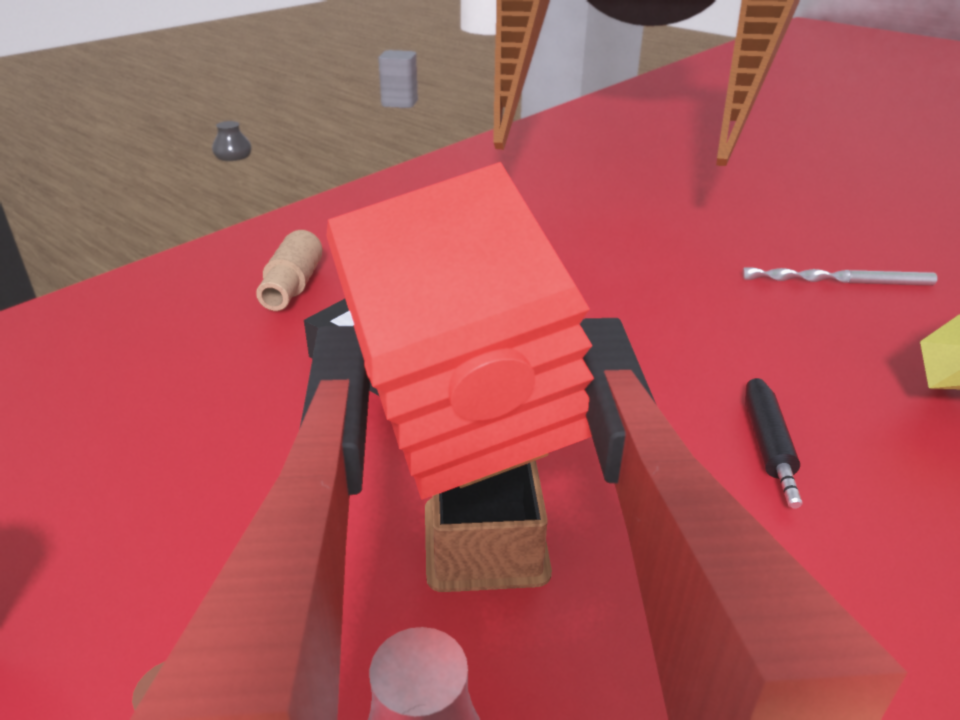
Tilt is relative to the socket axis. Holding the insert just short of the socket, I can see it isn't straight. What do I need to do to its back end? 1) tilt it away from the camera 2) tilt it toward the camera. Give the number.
1

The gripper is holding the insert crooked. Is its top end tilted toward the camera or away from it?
toward

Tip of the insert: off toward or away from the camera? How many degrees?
Away, 16°

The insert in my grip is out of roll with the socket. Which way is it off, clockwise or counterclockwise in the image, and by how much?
Counterclockwise, by 13°.

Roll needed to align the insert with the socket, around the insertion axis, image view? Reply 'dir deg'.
cw 13

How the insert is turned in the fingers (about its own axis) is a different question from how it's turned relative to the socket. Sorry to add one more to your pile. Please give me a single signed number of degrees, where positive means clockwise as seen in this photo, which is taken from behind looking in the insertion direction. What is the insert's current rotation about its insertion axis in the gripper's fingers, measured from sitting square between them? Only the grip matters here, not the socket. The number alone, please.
-15

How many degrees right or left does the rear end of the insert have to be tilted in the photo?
9° right.

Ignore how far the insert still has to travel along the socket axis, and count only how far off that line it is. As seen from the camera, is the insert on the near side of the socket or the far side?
near
